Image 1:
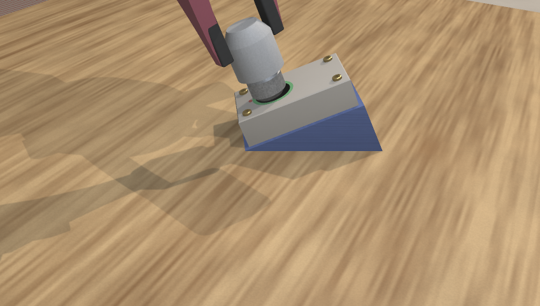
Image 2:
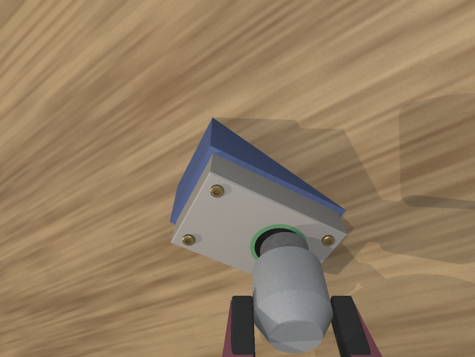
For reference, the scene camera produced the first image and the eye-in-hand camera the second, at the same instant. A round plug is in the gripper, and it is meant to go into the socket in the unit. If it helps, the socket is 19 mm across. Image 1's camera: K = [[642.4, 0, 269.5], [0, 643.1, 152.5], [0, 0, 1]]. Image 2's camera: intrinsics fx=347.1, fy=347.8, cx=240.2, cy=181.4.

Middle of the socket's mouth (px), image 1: x=272, y=92
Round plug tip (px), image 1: x=270, y=94
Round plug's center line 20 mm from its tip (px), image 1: x=256, y=60
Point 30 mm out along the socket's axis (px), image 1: x=251, y=41
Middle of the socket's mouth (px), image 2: x=278, y=247
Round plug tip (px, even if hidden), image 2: x=283, y=245
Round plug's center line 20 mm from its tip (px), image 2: x=288, y=285
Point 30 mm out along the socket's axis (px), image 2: x=286, y=309
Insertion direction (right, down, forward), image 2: [0.01, -0.50, 0.86]
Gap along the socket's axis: 0 mm
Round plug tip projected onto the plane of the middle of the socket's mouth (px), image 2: x=283, y=245
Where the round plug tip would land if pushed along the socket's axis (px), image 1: x=270, y=95
